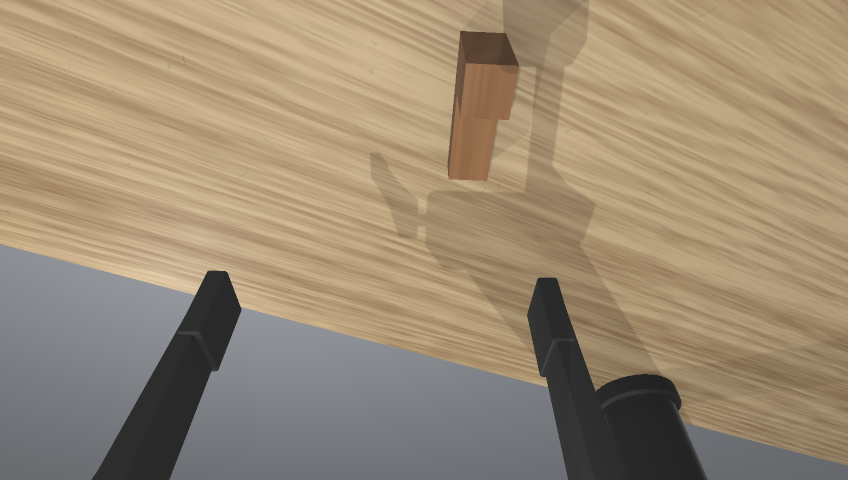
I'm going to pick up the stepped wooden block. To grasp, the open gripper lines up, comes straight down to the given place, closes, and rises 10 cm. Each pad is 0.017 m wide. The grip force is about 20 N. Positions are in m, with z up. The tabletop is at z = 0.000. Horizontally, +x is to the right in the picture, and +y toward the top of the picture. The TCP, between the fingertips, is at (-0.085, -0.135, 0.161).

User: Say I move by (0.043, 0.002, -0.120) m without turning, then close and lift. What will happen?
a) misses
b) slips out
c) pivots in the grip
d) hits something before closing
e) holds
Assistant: e

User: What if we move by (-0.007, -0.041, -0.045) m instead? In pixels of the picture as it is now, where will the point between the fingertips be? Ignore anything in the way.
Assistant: (382, 279)

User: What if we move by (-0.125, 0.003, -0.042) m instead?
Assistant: (73, 207)

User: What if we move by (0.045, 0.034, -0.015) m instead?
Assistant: (530, 182)

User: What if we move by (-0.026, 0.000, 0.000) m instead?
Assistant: (304, 293)

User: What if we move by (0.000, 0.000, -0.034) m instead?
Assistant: (390, 227)

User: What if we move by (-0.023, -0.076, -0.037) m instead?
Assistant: (352, 339)

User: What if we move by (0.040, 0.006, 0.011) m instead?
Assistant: (515, 309)

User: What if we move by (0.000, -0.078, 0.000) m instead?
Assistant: (394, 410)
